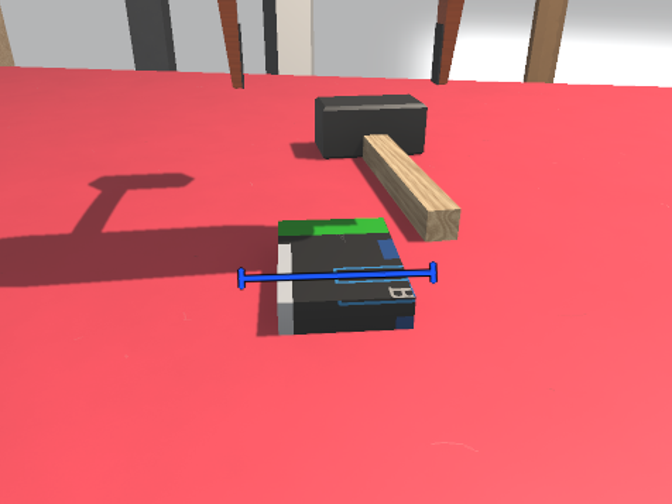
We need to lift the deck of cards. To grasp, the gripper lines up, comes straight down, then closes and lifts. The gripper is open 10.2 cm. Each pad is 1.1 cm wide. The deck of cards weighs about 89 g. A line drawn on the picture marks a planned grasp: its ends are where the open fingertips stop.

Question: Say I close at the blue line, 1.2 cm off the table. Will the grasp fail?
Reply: No
